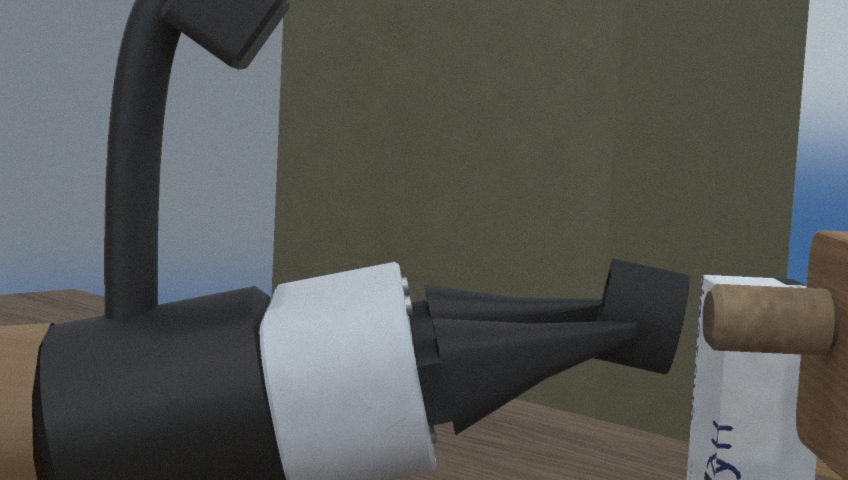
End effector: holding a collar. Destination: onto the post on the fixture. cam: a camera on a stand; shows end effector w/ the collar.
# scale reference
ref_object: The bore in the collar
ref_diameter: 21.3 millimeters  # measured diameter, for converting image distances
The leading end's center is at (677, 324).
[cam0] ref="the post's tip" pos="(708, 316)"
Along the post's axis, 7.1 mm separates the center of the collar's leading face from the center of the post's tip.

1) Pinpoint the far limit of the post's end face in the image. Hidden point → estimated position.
(702, 316)
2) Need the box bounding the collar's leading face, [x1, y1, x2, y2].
[665, 274, 689, 374]
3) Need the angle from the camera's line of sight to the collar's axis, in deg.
85
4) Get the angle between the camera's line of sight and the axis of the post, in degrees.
77
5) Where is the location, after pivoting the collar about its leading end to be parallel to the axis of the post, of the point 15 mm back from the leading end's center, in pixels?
(621, 322)
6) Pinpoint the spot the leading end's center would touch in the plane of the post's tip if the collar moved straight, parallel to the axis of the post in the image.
(704, 325)
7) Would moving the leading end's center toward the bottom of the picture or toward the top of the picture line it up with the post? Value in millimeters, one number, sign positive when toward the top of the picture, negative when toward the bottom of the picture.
2.5
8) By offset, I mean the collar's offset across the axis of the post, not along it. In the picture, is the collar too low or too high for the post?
It's too low in the picture.
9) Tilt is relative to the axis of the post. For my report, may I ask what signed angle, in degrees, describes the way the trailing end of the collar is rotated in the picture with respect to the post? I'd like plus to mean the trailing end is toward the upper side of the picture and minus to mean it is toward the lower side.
+10°
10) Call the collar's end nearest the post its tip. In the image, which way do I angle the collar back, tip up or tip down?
Tip up
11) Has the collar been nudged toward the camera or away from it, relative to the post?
Away from it
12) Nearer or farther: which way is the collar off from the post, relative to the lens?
Farther
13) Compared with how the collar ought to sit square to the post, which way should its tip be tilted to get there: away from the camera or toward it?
Away from the camera
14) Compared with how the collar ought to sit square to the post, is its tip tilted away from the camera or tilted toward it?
Toward it
